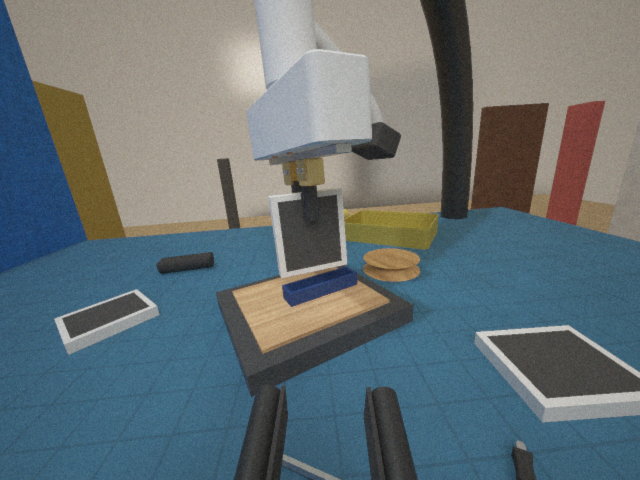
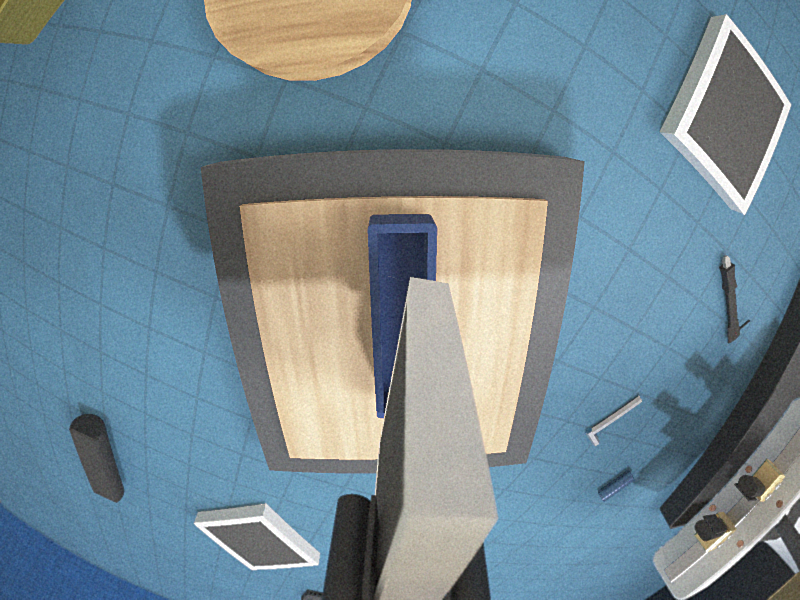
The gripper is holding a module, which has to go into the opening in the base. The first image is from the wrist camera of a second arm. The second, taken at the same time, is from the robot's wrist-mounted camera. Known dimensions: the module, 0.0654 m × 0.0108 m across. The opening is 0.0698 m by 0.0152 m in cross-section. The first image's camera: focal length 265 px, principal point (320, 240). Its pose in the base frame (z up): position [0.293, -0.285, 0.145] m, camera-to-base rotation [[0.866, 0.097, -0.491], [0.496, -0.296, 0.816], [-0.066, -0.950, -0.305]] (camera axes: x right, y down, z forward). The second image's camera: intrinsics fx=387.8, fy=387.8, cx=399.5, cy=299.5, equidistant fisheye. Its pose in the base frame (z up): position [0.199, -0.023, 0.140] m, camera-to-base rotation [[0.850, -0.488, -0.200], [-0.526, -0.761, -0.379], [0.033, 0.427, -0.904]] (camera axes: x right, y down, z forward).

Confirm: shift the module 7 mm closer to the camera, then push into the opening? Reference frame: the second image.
Not yet. Tilt the module's back end 3° right, pivoting on its leading end. Roll it 10° counterclockwise, as seen from its back end. Then make that move, and slide it straight in.

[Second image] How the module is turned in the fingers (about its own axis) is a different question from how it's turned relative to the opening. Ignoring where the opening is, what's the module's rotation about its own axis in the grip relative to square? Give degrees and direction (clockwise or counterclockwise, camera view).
10° clockwise

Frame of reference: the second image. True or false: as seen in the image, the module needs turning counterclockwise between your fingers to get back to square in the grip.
True
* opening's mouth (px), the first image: (320, 278)
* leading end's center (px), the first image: (313, 269)
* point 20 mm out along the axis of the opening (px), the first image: (319, 260)
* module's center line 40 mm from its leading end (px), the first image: (309, 228)
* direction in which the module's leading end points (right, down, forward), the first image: [0.09, 0.96, 0.26]
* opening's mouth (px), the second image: (403, 334)
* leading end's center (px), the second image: (409, 374)
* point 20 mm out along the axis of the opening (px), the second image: (405, 369)
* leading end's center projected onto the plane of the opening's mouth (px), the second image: (407, 352)
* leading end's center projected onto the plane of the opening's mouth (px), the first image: (314, 281)

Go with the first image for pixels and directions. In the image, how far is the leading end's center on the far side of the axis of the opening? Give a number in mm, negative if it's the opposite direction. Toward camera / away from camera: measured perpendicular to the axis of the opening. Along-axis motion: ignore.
-5

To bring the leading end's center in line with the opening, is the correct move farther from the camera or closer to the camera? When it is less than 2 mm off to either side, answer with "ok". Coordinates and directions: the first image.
farther
